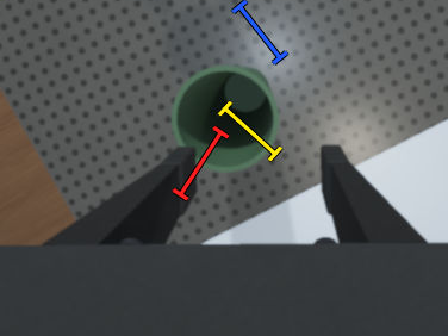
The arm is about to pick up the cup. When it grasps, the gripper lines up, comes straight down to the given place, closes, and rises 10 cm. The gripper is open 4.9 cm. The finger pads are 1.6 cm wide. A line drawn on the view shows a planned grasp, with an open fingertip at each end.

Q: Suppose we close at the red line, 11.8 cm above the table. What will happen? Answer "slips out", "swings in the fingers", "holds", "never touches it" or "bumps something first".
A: never touches it
